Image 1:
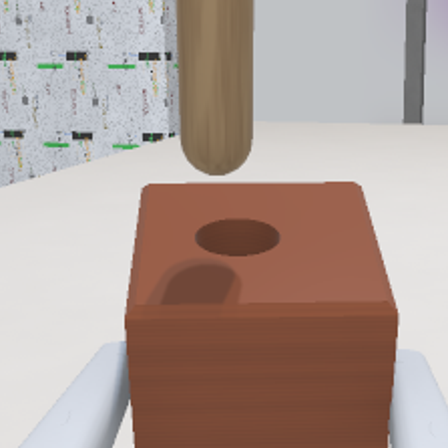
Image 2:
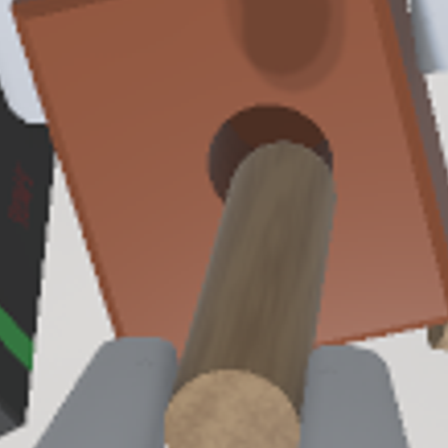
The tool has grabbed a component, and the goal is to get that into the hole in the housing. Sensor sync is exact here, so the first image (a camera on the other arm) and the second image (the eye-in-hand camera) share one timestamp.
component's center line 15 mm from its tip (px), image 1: (215, 49)
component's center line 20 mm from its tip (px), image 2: (267, 266)
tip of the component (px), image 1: (216, 172)
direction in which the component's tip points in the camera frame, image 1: [-0.03, 0.82, 0.57]
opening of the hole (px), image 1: (237, 236)
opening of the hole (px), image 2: (270, 164)
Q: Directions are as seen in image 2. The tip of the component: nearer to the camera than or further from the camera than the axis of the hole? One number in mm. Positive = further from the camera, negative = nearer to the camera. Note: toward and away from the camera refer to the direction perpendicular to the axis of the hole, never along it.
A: -3
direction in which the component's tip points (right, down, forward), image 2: [0.06, -0.43, 0.90]
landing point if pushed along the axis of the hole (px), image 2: (292, 140)
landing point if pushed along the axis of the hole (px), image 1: (218, 242)
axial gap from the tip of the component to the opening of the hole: 9 mm
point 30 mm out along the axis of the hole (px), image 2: (245, 301)
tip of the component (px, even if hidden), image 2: (286, 178)
